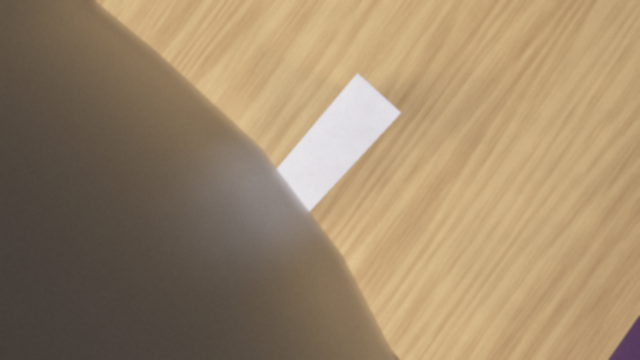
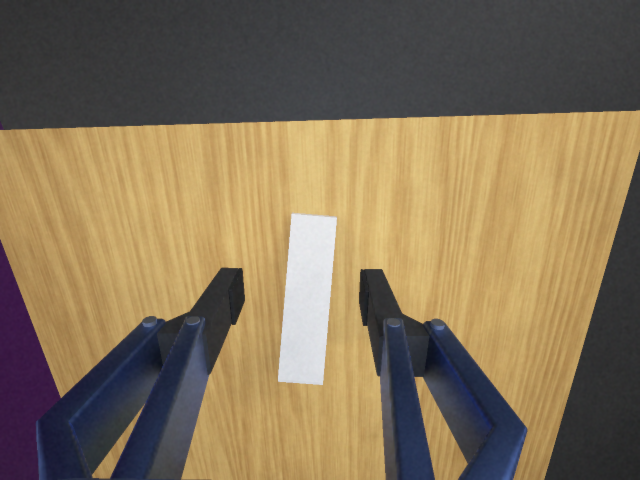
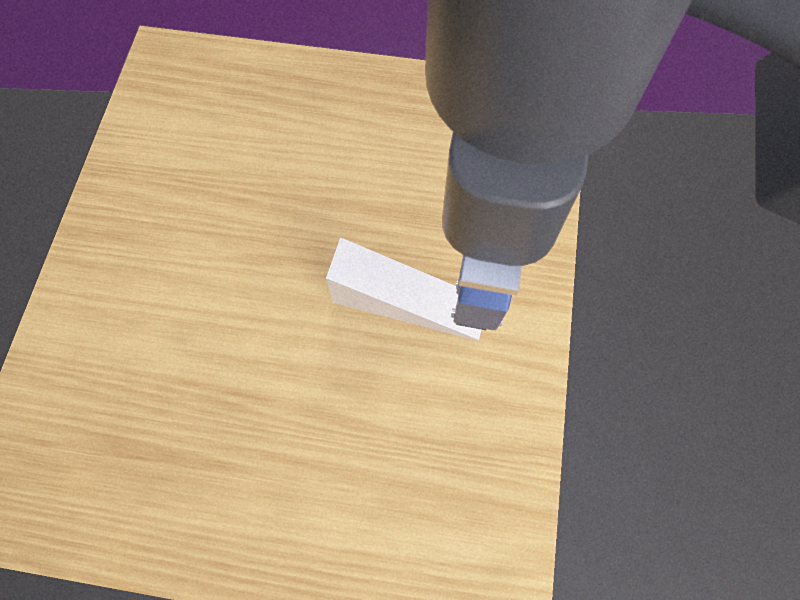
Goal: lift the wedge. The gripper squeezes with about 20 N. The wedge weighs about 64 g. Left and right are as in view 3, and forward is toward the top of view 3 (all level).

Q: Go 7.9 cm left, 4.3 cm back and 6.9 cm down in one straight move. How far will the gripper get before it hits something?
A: About 7.9 cm
